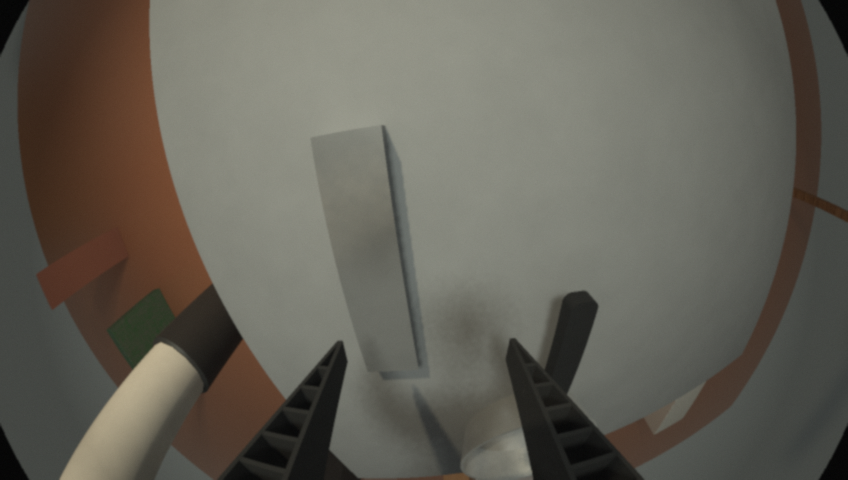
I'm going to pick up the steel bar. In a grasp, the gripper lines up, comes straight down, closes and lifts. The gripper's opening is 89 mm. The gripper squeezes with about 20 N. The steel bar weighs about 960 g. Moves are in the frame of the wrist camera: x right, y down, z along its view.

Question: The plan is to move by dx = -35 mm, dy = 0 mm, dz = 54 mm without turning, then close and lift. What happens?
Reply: It swings in the fingers, since they grip too far from its center of mass.

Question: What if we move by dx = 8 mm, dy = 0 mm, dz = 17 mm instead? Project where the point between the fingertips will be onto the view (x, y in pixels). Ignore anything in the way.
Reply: [439, 342]

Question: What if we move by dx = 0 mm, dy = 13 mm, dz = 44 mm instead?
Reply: [425, 346]
